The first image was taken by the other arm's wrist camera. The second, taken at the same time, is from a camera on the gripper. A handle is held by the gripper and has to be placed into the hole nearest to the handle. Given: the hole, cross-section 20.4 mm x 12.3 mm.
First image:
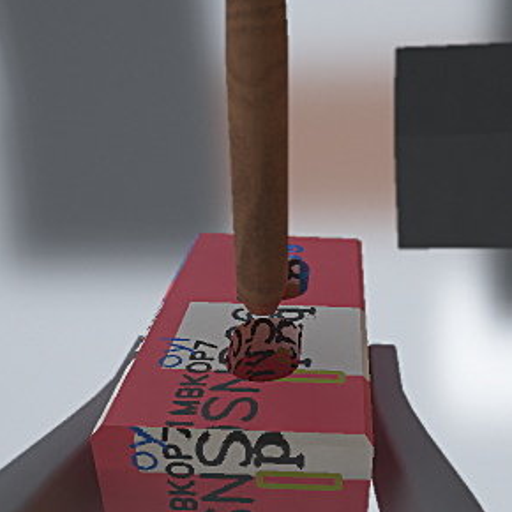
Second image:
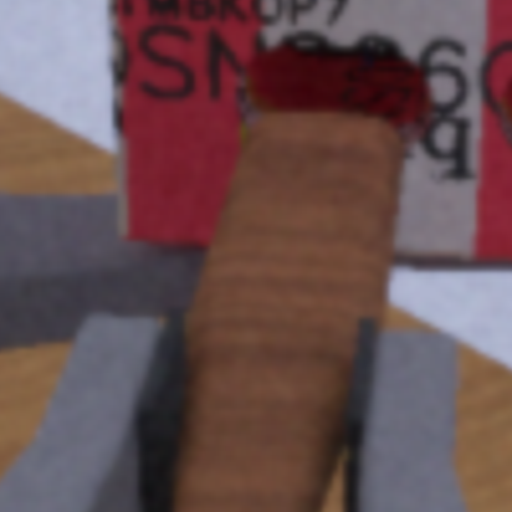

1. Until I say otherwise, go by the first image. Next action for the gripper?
It's lined up and straight, so guide it straight in.
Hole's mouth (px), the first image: [265, 347]
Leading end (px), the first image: [264, 302]
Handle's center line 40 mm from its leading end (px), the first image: [257, 37]
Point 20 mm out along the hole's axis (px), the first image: [262, 238]
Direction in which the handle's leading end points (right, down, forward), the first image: [-0.04, 0.87, 0.50]
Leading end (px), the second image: [327, 135]
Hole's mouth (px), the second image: [334, 101]
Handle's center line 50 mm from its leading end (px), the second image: [271, 397]
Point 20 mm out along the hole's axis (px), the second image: [317, 182]
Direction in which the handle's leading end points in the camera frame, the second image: [0.02, -0.47, 0.88]
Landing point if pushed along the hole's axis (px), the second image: [334, 101]
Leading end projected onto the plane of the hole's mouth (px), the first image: [265, 347]
